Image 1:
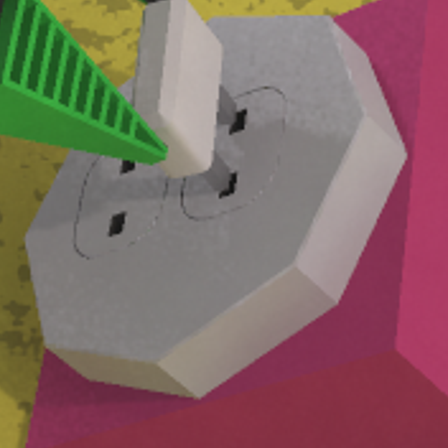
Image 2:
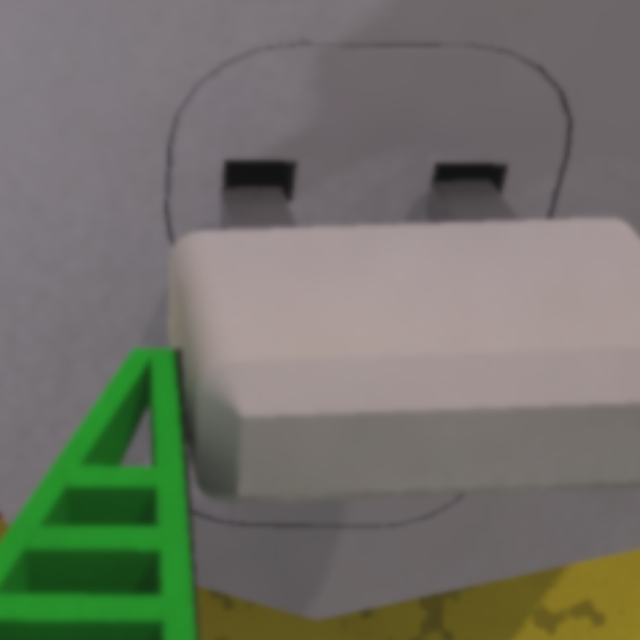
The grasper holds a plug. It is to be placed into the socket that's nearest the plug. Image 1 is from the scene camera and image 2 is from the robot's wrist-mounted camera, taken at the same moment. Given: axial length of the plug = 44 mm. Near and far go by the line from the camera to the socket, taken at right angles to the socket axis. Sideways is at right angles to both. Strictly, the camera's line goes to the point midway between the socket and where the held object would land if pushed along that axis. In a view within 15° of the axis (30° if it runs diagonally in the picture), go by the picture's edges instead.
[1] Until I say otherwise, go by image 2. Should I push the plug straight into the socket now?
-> Not yet. Swing the plug's tail end 7° left and 9° farther from the camera, pivoting on its leading end. Move the plug 1 mm right and 1 mm closer to the camera. Then slide it straight in.
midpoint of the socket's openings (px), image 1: (233, 152)
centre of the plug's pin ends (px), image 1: (227, 148)
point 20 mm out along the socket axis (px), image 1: (188, 112)
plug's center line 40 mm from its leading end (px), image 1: (159, 65)
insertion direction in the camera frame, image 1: [0.63, 0.54, 0.56]
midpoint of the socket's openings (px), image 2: (362, 182)
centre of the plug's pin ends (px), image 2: (352, 199)
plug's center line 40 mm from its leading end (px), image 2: (466, 419)
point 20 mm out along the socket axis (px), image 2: (393, 307)
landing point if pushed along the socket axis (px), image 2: (351, 192)
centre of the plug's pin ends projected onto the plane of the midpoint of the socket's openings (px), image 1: (230, 151)

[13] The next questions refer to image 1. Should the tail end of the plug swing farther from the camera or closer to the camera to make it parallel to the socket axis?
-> farther

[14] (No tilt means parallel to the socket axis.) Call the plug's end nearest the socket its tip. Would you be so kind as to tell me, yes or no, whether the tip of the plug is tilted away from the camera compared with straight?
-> Yes
